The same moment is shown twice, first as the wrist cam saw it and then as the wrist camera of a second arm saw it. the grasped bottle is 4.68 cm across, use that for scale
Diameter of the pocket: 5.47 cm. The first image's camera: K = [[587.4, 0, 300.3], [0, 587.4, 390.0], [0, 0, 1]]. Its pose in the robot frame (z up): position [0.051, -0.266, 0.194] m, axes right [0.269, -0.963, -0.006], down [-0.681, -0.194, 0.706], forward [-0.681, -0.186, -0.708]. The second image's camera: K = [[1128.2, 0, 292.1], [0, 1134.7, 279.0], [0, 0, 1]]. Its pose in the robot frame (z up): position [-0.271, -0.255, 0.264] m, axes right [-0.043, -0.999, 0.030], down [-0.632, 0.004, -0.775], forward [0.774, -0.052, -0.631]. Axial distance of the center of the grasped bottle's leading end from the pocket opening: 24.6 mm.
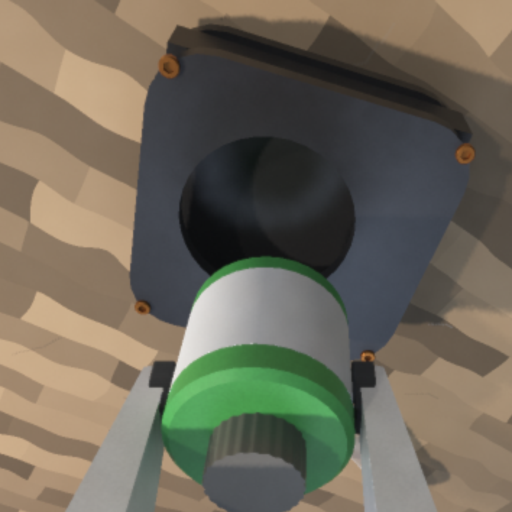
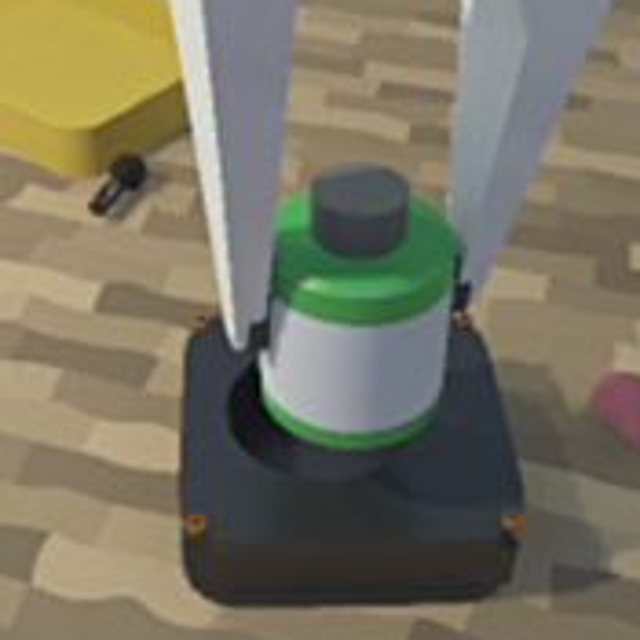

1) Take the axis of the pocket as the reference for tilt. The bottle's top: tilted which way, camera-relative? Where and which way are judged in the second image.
Away from the camera.

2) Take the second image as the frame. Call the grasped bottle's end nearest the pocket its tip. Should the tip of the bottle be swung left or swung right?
It should be swung left.

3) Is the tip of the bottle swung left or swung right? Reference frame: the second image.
It's swung right.

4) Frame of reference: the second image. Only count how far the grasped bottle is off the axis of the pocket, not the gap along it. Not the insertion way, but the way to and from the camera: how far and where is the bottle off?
16.7 mm too close to the camera

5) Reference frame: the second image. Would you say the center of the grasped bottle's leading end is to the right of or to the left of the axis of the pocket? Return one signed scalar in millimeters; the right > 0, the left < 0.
8.3

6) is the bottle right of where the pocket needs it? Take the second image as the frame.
yes
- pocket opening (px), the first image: (267, 225)
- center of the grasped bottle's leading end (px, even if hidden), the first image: (270, 322)
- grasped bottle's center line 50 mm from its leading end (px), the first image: (258, 444)
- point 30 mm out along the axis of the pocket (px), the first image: (262, 280)
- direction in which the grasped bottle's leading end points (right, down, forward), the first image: [0.02, -0.68, 0.74]
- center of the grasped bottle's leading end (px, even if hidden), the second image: (351, 390)
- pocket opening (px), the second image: (319, 407)
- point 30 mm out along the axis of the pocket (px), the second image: (324, 330)
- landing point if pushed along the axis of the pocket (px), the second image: (345, 453)
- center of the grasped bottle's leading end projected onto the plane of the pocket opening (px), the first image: (273, 276)

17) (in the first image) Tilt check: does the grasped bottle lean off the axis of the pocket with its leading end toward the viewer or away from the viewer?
away

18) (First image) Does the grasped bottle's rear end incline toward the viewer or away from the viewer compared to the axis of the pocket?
toward
